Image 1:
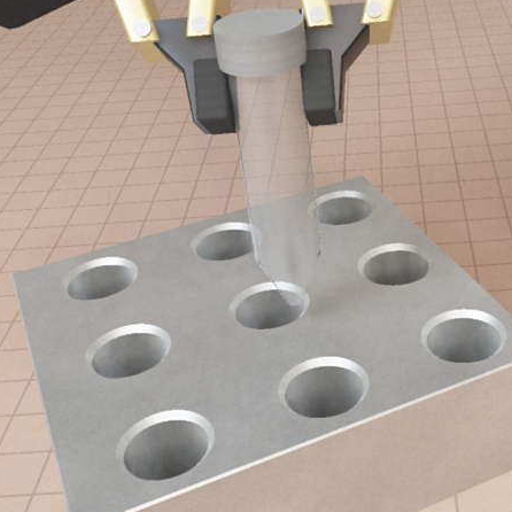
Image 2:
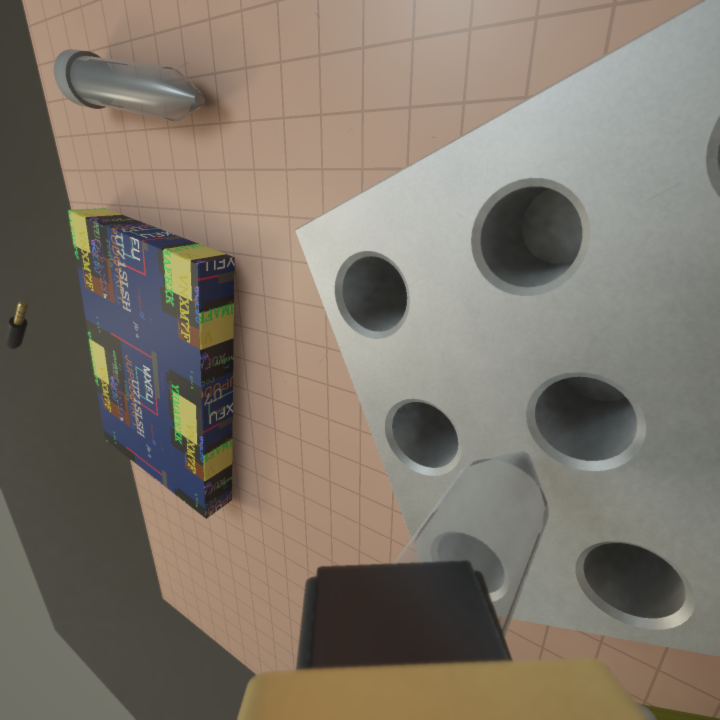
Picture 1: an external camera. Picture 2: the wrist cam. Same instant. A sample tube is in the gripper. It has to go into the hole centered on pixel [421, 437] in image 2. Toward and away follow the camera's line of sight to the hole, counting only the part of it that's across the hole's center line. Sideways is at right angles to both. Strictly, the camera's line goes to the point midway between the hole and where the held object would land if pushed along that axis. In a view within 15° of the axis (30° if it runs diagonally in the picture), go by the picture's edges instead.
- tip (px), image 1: [294, 300]
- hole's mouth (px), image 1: [323, 386]
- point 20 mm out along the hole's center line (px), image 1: [316, 327]
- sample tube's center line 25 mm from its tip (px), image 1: [285, 230]
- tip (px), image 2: [521, 459]
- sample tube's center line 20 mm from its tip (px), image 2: [495, 507]
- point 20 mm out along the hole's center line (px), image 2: [387, 472]
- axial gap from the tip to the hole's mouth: 8.1 mm
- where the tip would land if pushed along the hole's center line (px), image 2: [530, 443]
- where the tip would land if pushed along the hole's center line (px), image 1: [297, 322]
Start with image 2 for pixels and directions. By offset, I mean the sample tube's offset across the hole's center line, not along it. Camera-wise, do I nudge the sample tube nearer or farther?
farther
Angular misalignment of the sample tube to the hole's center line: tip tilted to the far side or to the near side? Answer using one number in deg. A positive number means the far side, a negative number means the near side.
0
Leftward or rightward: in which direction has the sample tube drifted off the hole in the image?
Rightward
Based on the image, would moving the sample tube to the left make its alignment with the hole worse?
No
